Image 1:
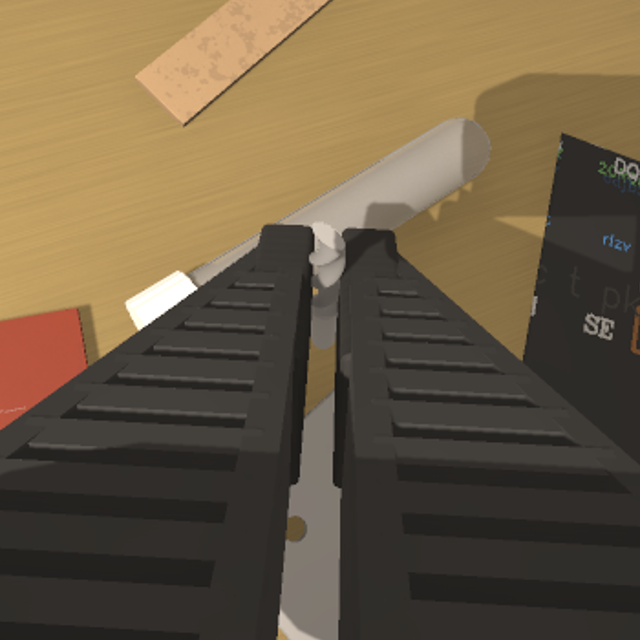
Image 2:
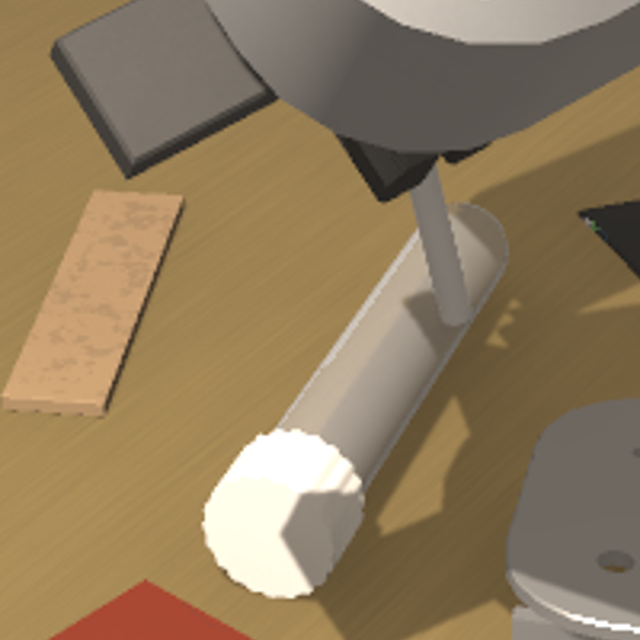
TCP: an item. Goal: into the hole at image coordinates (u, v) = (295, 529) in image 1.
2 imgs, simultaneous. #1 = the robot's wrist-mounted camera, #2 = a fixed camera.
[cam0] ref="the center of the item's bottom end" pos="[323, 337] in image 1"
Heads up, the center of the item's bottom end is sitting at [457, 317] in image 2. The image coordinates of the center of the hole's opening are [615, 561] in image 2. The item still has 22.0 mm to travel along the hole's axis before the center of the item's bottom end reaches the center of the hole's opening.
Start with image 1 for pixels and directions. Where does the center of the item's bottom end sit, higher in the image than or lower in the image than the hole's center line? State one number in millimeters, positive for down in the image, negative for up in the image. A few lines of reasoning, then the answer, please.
Leading end at [323, 337], hole at [295, 529]
Gap along the axis ≈ 22.0 mm
Pushed straight in, it lands at [300, 351]
Its miss has a component of 177.7 px up in the image
Scale that way ≈ 4.52 px/mm
Offset = 177.7 / 4.52 = 39.3 mm
Answer: -39.3
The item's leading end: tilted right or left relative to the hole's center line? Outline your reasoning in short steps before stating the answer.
Leading end at [323, 337]
50 mm back along its center line: [326, 275]
If it were straight, that would be at [408, 287]
The difference has a component of 79.1 px left
At about 6.66 px/mm, that's 79.1 / 6.66 = 11.9 mm
Its tail end leans asin(11.9 / 50) = 14° that way, so its leading end points right
Answer: Right
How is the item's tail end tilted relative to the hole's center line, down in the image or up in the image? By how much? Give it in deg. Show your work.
Leading end at [323, 337]
50 mm back along its center line: [326, 275]
If it were straight, that would be at [408, 287]
The difference has a component of 10.3 px up in the image
At about 6.79 px/mm, that's 10.3 / 6.79 = 1.5 mm
Its tail end leans asin(1.5 / 50) = 2° that way, so its leading end points down in the image
Answer: 2° up
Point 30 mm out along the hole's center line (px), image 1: [329, 544]
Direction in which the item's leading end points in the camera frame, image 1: [0.01, 0.28, 0.96]
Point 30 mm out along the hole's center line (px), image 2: [622, 384]
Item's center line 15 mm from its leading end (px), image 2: [438, 239]
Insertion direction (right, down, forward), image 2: [0.03, 0.92, 0.39]
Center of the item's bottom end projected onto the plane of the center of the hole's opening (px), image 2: [455, 439]
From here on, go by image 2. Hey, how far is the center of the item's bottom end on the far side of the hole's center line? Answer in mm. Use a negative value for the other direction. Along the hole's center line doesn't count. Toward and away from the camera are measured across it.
30.8
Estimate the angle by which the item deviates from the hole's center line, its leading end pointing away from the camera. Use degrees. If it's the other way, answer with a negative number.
8
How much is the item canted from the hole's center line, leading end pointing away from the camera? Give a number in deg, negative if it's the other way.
8
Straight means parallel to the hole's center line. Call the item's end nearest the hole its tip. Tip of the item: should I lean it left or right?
Left.
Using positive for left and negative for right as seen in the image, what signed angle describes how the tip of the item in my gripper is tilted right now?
-12°
